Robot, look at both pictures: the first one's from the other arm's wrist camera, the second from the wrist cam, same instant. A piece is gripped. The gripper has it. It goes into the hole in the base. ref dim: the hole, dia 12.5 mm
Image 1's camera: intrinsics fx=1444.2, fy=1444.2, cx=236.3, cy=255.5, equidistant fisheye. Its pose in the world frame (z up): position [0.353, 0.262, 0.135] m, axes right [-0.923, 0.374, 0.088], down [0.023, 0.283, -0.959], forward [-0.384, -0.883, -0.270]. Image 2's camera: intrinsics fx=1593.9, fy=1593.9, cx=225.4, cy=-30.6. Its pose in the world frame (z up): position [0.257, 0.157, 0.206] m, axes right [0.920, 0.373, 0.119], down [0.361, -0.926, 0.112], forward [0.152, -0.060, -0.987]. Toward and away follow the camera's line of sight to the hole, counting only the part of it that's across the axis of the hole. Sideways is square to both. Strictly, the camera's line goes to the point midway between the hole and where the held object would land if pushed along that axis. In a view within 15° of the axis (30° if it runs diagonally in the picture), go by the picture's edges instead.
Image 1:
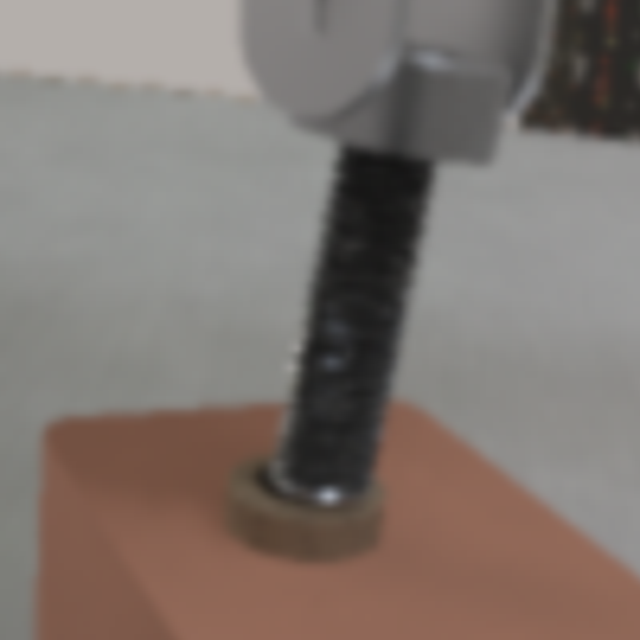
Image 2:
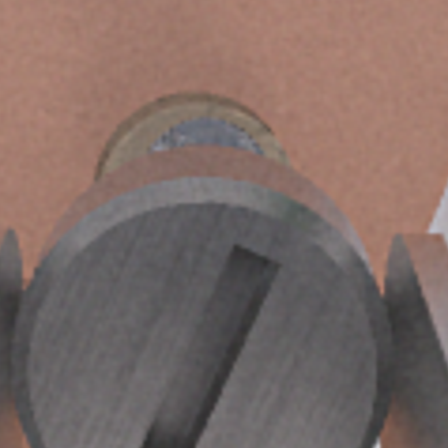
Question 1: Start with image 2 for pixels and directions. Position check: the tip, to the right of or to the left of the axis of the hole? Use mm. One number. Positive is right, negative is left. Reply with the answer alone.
+1.4
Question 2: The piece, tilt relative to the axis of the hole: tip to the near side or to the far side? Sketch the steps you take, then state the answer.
Tip at (205, 180)
50 mm back along its center line: (202, 373)
If it were straight, that would be at (296, 386)
The difference has a component of 47.3 px to the near side
At about 16.29 px/mm, that's 47.3 / 16.29 = 2.9 mm
Its rear end leans asin(2.9 / 50) = 3° that way, so its tip points to the far side
=> Far side
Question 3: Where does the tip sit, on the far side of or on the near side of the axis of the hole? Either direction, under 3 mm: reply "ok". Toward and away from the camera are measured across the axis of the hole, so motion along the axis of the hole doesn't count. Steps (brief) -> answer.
Image 2: tip at (205, 180), hole at (198, 203)
Image 1: tip at (319, 485), hole at (307, 482)
Let g be the gap along the axis, d the offset away from image 2's camera, and s the offset to the right in image 2
s ≈ 1.4 mm
In image 2 it looks -1.7 mm out along the axis: 0.27 g + 0.96 d - 0.02 s = -1.7
In image 1 it looks -0.1 mm out along the axis: 0.91 g + 0.13 d - 0.39 s = -0.1
Solving: g = 0.8 mm, d = -2.0 mm
=> ok
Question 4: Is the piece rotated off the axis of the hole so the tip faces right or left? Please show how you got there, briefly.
Tip at (205, 180)
50 mm back along its center line: (202, 373)
If it were straight, that would be at (296, 386)
The difference has a component of 81.1 px left
At about 17.15 px/mm, that's 81.1 / 17.15 = 4.7 mm
Its rear end leans asin(4.7 / 50) = 5° that way, so its tip points right
=> Right
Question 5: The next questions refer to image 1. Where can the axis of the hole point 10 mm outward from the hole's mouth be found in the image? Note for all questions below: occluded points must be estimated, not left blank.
(316, 401)
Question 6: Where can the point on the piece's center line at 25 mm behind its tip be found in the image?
(363, 272)
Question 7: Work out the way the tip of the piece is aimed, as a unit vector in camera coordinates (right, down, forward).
[-0.18, 0.96, 0.21]
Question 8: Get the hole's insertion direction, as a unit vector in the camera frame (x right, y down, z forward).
[-0.09, 0.96, 0.27]
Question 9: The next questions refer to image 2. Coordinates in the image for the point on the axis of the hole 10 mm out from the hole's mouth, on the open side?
(210, 234)
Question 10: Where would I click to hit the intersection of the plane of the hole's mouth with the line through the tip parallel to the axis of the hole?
(204, 177)
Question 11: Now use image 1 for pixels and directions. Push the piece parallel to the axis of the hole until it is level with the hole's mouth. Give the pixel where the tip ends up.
(318, 491)
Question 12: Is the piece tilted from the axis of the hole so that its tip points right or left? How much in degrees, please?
5° left
